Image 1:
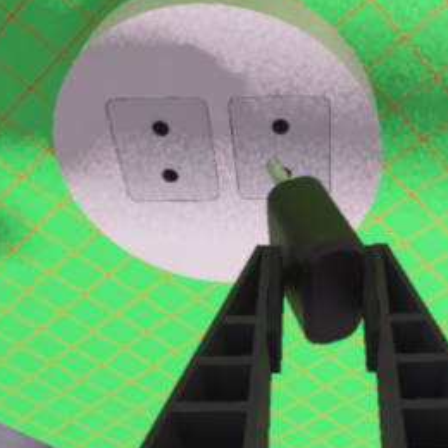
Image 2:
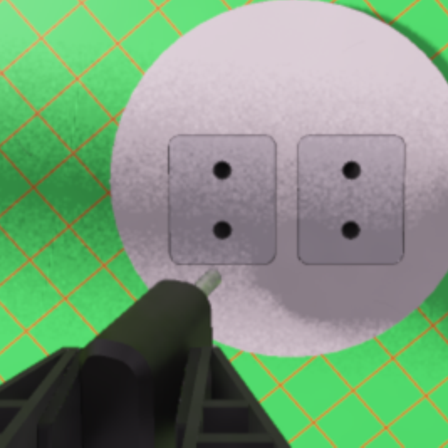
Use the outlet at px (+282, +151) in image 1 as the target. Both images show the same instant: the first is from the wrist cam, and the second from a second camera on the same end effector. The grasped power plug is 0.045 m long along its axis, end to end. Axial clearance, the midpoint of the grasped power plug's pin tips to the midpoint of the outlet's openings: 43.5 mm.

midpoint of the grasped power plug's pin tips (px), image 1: (274, 193)
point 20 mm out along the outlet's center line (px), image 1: (279, 185)
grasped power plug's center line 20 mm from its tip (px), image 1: (299, 235)
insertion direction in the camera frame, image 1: [-0.01, -0.67, 0.74]
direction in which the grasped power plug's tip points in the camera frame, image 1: [-0.36, -0.61, 0.70]
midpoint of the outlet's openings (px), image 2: (222, 200)
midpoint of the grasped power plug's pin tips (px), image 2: (214, 314)
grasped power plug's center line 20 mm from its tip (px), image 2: (176, 358)
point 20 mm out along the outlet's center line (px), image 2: (219, 223)
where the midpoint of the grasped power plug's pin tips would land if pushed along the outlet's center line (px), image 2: (221, 244)
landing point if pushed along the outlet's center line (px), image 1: (280, 114)
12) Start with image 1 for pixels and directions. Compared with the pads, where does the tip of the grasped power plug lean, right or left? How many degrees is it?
21° left
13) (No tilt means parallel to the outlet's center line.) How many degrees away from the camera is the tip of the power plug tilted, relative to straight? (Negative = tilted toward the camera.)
3°
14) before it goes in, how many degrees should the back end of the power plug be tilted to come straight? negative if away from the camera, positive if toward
-3°
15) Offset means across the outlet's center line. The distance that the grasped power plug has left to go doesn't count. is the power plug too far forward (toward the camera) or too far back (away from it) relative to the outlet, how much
too far forward, 14.2 mm
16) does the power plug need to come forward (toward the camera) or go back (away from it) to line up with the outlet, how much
back, 14.2 mm
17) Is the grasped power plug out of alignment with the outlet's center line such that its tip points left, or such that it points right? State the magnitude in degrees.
21° left
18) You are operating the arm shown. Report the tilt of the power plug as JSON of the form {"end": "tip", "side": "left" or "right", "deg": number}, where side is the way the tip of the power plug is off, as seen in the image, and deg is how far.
{"end": "tip", "side": "left", "deg": 21}
